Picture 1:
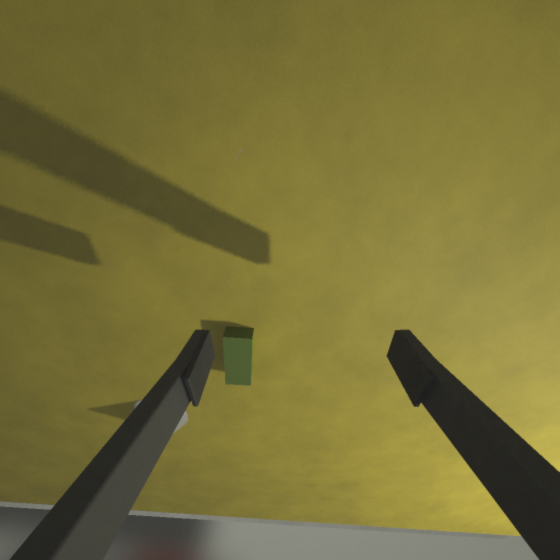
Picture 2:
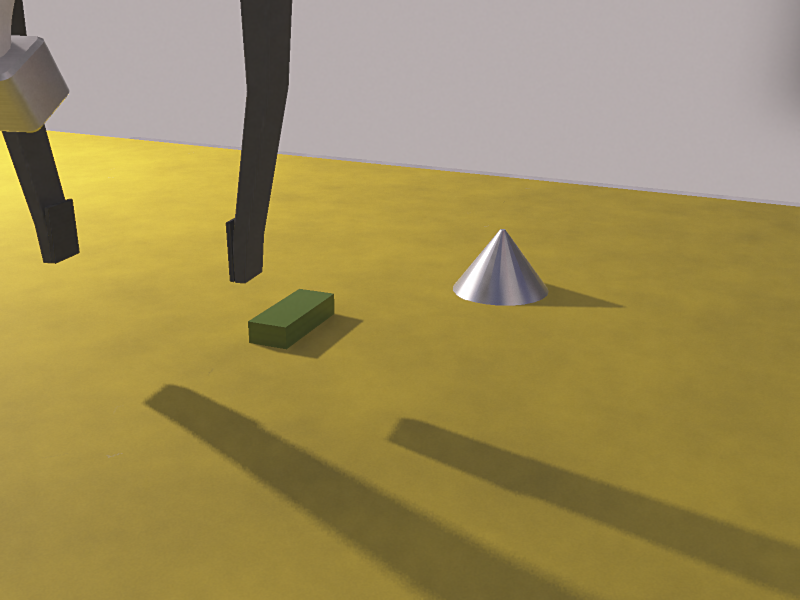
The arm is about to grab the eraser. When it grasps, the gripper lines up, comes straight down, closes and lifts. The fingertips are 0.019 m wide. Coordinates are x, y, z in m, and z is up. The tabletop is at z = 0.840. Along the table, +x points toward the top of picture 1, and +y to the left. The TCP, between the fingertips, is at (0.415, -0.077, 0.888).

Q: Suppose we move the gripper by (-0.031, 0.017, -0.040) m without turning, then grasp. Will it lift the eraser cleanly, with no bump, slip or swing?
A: No.

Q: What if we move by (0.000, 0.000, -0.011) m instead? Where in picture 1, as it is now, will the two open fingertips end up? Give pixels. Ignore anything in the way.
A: (218, 328) and (381, 328)

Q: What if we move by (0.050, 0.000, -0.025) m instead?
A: (211, 235) and (392, 234)

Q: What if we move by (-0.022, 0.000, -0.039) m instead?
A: (232, 325) and (358, 325)

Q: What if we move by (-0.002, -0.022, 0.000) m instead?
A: (255, 346) and (431, 346)
